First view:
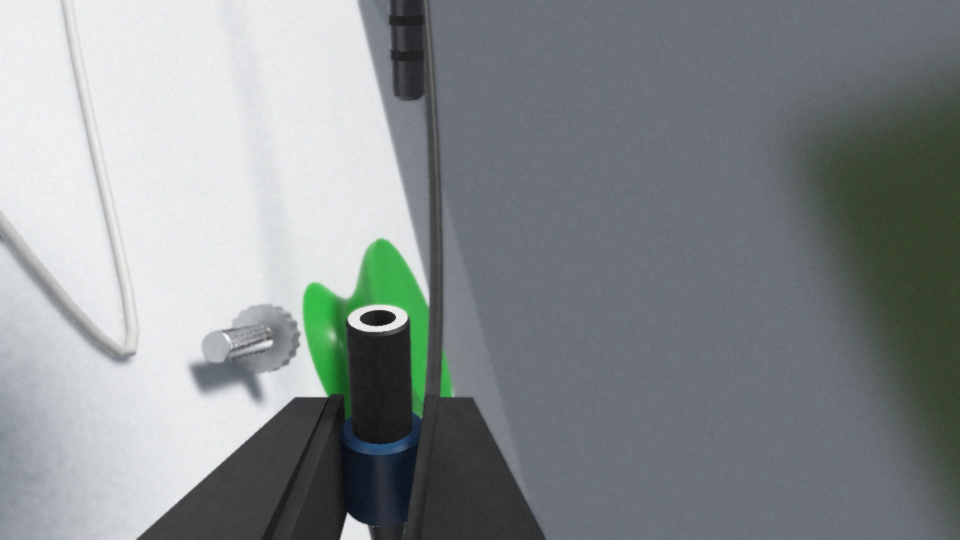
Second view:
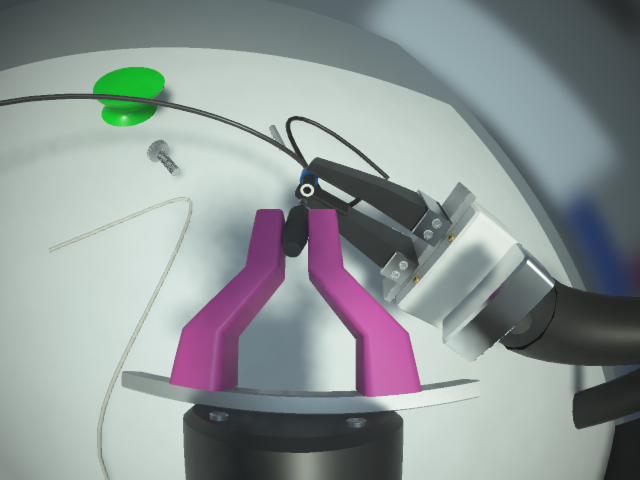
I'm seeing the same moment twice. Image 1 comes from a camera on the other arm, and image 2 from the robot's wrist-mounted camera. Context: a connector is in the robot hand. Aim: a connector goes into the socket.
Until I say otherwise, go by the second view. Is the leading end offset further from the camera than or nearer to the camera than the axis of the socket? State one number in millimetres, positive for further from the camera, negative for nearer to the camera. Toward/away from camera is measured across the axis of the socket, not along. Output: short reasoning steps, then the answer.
The second view: leading end at (303, 201), socket at (307, 190)
The first view: leading end at (408, 98), socket at (377, 318)
Let g be the gap along the axis, d the offset away from the second view's camera, and s the offset to the right in the second view
s ≈ -0.9 mm
In the second view it looks 5.0 mm out along the axis: 0.37 g + 0.93 d + 0.01 s = 5.0
In the first view it looks 23.3 mm out along the axis: 0.89 g - 0.07 d - 0.44 s = 23.3
Solving: g = 25.4 mm, d = -4.7 mm
Answer: -4.7
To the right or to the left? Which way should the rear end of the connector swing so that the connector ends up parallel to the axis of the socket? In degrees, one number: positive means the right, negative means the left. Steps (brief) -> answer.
Leading end at (303, 201)
30 mm back along its center line: (294, 237)
If it were straight, that would be at (296, 237)
The difference has a component of 1.8 px to the left
At about 2.98 px/mm, that's 1.8 / 2.98 = 0.6 mm
Its rear end leans asin(0.6 / 30) = 1° that way, so its leading end points to the right
Answer: 1
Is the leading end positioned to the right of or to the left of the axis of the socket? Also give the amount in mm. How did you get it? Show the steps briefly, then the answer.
Leading end at (303, 201), socket at (307, 190)
Gap along the axis ≈ 25.2 mm
Pushed straight in, it lands at (306, 181)
Its miss has a component of 1.8 px to the left
Scale that way ≈ 1.95 px/mm
Offset = 1.8 / 1.95 = 0.9 mm
Answer: Left, 0.9 mm
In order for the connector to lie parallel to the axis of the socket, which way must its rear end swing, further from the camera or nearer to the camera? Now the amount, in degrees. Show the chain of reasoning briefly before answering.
If it were straight, the connector would be seen about 24° from end-on
It's seen about 24° from end-on
Its rear end leans 24 - 24 = 0°
Answer: 0°
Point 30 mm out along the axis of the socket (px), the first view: (366, 56)
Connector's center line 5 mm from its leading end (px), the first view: (407, 50)
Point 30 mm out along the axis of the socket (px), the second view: (302, 215)
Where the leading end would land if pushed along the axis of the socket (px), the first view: (413, 310)
